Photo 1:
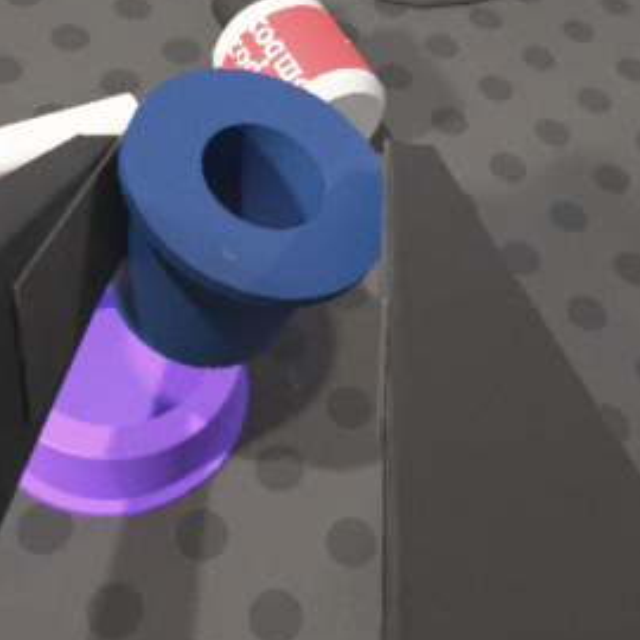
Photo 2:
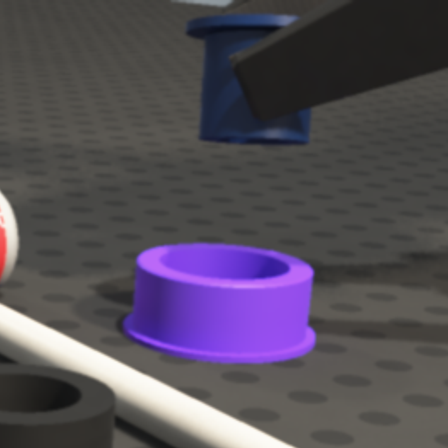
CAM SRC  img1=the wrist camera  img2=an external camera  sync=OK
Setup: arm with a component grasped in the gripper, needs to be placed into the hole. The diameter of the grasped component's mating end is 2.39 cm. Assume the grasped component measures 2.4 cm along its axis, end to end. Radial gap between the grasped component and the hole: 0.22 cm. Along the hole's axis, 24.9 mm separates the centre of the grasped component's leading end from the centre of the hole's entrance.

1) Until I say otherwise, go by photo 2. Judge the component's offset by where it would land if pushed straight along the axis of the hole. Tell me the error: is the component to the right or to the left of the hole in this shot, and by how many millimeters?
To the right, 4 millimeters
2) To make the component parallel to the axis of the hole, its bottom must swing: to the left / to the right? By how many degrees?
2° left
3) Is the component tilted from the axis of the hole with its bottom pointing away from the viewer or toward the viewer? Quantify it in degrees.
13° toward
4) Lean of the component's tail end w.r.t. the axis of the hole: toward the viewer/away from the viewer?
away
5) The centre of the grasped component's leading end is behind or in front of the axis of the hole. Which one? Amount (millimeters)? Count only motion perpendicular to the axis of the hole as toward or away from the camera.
12 mm behind
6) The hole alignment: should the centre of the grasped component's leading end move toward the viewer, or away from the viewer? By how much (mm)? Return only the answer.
12 mm toward
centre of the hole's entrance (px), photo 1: [118, 339]
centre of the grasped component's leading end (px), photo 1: [200, 285]
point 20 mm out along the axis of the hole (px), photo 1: [120, 263]
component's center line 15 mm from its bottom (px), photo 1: [237, 221]
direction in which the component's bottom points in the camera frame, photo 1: [-0.40, 0.58, 0.71]
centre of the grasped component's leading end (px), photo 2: [253, 141]
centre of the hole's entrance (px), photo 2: [224, 263]
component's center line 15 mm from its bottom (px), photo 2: [258, 70]
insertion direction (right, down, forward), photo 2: [-0.04, 0.93, 0.36]
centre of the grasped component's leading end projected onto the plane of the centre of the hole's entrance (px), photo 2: [243, 252]
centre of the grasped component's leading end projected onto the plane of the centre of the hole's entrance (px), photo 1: [188, 379]
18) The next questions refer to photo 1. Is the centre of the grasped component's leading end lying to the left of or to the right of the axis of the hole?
right
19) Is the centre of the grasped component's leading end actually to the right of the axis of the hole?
yes
